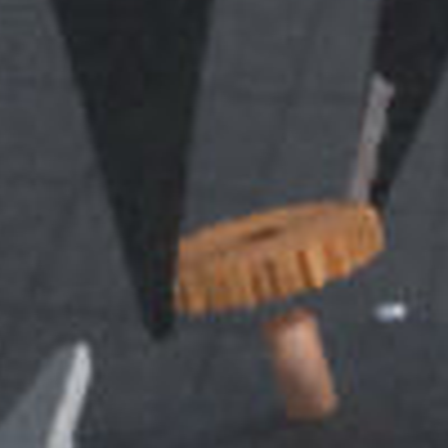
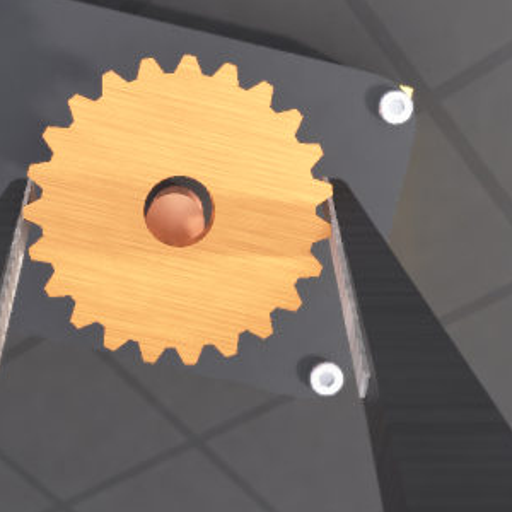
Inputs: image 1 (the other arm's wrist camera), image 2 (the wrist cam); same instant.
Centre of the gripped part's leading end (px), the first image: [265, 270]
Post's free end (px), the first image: [286, 321]
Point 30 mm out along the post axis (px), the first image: [247, 179]
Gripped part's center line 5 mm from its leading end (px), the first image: [259, 247]
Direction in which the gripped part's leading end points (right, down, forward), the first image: [0.22, 0.92, 0.32]
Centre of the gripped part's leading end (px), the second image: [178, 207]
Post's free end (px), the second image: [174, 222]
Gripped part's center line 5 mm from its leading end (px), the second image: [179, 210]
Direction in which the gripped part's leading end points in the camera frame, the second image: [-0.04, -0.05, 1.00]
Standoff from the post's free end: 10 mm
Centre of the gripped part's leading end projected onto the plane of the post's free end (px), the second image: [178, 202]
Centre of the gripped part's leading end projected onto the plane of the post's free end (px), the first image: [279, 318]
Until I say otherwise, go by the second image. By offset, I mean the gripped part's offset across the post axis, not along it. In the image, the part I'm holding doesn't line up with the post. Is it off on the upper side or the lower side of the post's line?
upper
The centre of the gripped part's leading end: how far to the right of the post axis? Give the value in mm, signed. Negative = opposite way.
+1
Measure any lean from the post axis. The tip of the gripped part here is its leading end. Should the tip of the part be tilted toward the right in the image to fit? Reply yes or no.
yes
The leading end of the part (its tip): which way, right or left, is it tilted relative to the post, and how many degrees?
Left, 2.2°
